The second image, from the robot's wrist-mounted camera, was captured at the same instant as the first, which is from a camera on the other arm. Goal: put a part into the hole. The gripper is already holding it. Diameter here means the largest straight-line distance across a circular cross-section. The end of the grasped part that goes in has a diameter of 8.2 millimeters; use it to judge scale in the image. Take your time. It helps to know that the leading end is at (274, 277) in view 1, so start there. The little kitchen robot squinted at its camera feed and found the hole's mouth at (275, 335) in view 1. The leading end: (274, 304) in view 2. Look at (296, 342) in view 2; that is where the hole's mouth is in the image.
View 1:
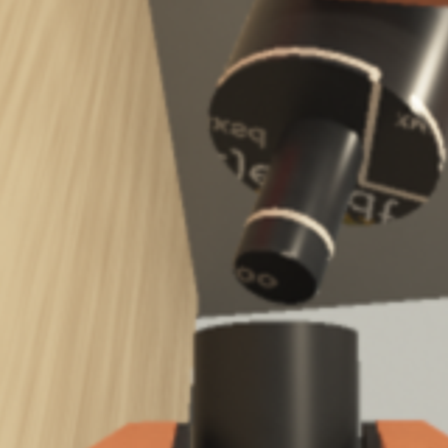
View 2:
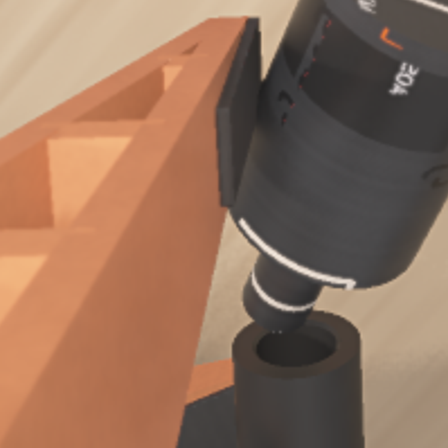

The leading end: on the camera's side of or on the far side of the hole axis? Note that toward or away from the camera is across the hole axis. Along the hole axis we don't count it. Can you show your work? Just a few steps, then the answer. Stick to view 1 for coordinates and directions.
View 1: leading end at (274, 277), hole at (275, 335)
View 2: leading end at (274, 304), hole at (296, 342)
Let g be the gap along the axis, d the offset away from view 1's camera, and s the offset to the right in view 1
s ≈ 0.0 mm
In view 1 it looks 5.1 mm out along the axis: 0.99 g - 0.17 d = 5.1
In view 2 it looks -2.3 mm across the axis (right is positive): 1.0 d - 0.09 s = -2.3
Solving: g = 4.8 mm, d = -2.3 mm
Final answer: Camera's side
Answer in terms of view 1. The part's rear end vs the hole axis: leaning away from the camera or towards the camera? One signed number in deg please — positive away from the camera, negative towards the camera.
24
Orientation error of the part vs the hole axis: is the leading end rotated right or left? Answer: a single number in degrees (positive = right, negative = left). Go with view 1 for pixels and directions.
-17
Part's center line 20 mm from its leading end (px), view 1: (333, 117)
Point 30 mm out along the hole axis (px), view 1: (273, 20)
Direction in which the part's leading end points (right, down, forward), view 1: [-0.27, 0.77, -0.58]
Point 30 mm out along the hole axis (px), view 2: (285, 94)
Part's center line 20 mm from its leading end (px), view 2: (335, 179)
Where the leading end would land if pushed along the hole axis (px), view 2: (276, 342)
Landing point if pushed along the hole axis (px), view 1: (275, 330)
